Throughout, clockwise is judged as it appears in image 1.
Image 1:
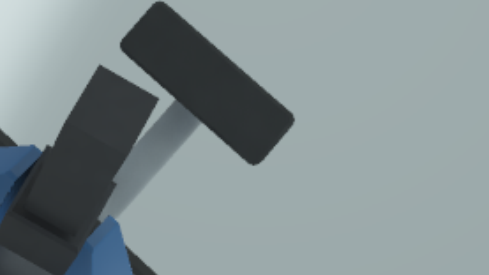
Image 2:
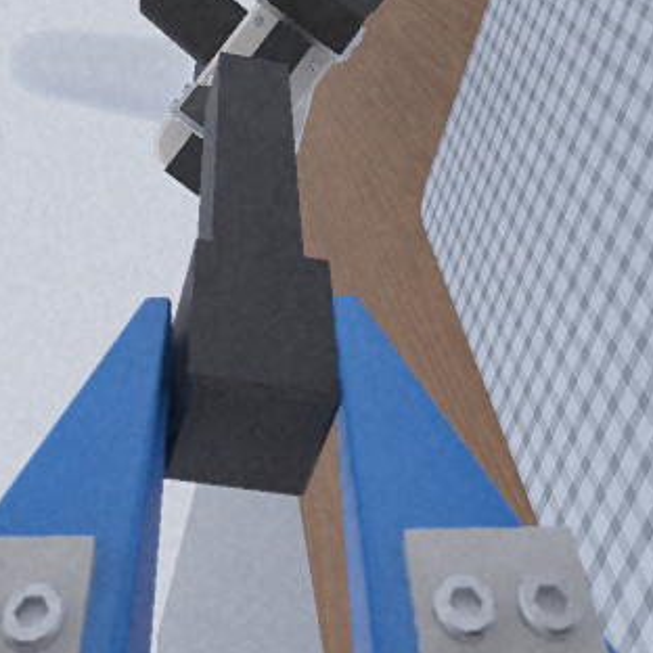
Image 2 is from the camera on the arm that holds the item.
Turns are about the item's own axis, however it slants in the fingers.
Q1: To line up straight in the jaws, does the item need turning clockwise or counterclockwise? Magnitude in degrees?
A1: Clockwise, 13.8°

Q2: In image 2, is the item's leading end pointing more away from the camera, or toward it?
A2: Away
